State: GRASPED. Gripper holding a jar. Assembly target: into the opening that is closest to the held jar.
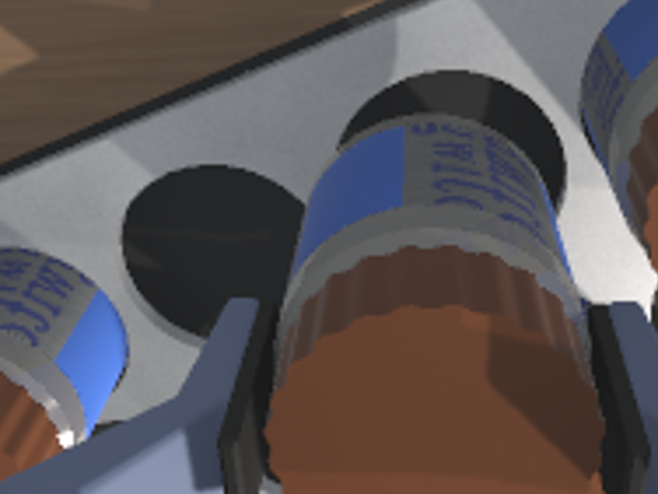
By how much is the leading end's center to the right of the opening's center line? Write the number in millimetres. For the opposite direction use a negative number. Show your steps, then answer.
Leading end at (427, 224), opening at (448, 184)
Gap along the axis ≈ 14.7 mm
Pushed straight in, it lands at (427, 184)
Its miss has a component of 20.5 px to the left
Scale that way ≈ 6.0 px/mm
Offset = 20.5 / 6.0 = 3.4 mm
Answer: -3.4

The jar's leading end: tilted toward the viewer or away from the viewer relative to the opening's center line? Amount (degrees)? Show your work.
Leading end at (427, 224)
50 mm back along its center line: (432, 441)
If it were straight, that would be at (423, 442)
The difference has a component of 1.3 px toward the viewer
At about 7.27 px/mm, that's 1.3 / 7.27 = 0.2 mm
Its rear end leans asin(0.2 / 50) = 0° that way
Answer: 0 degrees
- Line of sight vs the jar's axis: 27 degrees
